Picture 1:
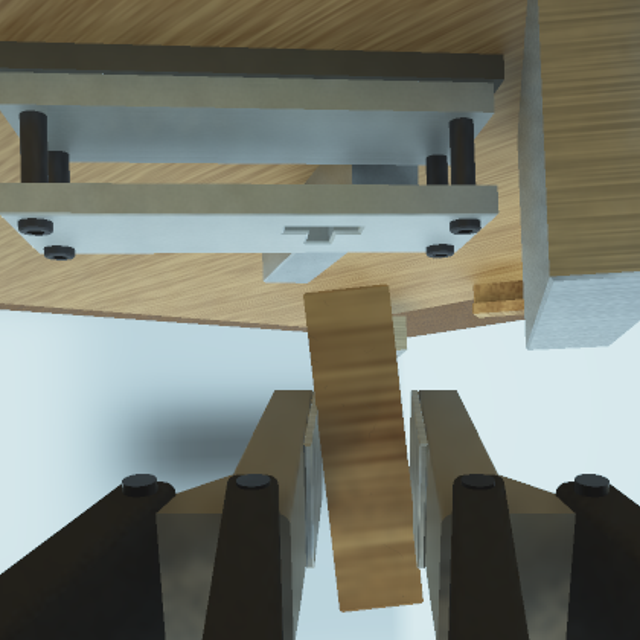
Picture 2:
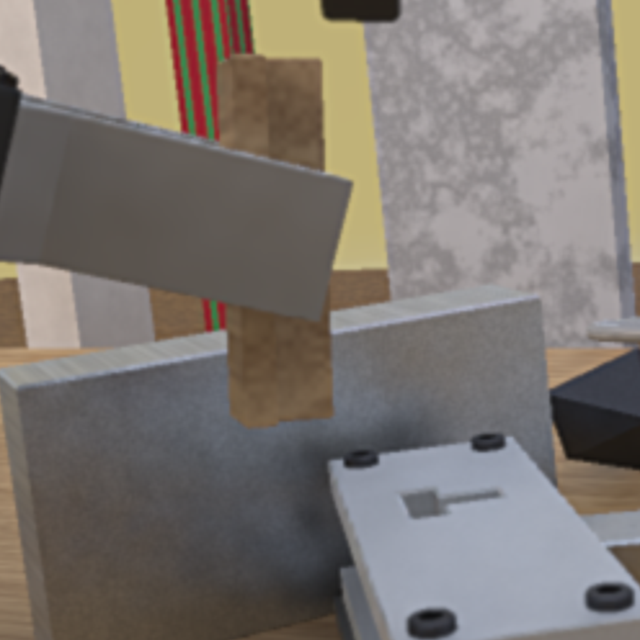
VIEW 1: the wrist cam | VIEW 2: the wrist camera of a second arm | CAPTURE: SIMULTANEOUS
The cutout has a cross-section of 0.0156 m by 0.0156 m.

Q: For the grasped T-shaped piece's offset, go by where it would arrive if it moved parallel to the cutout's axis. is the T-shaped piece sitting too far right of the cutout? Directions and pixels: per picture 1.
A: yes
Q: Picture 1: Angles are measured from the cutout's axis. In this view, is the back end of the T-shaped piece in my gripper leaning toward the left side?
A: No
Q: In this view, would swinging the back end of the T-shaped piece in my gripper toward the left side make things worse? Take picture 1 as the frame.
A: No
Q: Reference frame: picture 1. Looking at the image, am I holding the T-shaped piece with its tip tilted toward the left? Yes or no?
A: Yes
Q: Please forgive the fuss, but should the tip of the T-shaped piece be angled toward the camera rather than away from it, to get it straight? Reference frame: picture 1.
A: No
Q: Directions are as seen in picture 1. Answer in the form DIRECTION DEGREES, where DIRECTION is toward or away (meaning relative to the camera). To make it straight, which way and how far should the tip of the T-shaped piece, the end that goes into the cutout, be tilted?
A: away 5.2
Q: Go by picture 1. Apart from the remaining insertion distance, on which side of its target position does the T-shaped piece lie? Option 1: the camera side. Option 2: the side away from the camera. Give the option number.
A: 1
